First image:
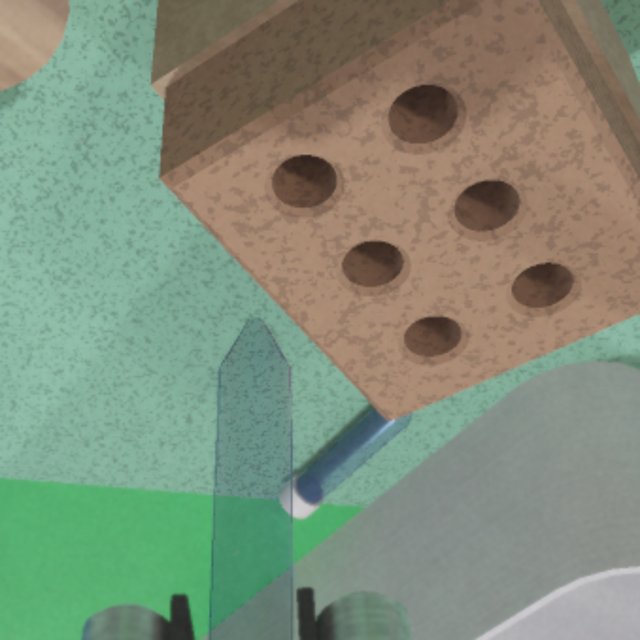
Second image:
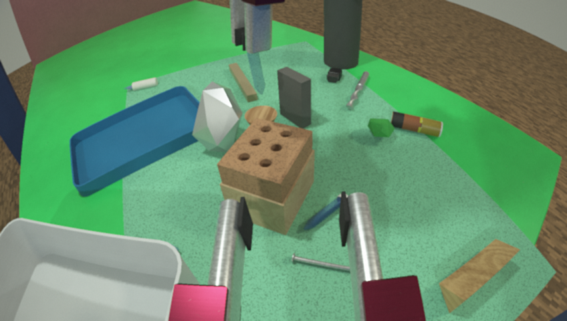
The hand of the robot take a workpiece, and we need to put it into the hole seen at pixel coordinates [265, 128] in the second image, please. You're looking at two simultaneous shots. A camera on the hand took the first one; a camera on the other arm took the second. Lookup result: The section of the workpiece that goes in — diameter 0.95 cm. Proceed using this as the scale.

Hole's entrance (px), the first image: (304, 186)
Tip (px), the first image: (255, 322)
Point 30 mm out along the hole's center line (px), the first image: (311, 325)
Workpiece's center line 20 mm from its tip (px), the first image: (253, 446)
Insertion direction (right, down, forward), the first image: [0.02, -0.77, 0.63]
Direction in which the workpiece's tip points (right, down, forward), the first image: [0.04, -0.83, 0.56]
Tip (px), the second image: (261, 94)
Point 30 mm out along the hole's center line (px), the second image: (262, 100)
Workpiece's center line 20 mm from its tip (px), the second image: (257, 74)
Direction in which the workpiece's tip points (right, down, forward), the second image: [0.14, 0.70, 0.70]
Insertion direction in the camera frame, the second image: [0.05, 0.72, 0.69]
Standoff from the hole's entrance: 32.3 mm
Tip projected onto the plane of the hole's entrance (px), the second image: (264, 123)
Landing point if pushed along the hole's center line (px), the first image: (254, 171)
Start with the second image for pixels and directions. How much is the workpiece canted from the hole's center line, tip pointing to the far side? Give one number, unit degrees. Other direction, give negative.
+1
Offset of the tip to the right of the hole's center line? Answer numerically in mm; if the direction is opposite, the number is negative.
-0.5
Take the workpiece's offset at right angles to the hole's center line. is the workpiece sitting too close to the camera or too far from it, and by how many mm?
too far from the camera, 8.1 mm
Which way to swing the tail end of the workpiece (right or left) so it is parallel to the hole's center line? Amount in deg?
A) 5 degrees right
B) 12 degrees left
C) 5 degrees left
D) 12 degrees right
A
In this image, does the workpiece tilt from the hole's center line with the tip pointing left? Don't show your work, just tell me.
No
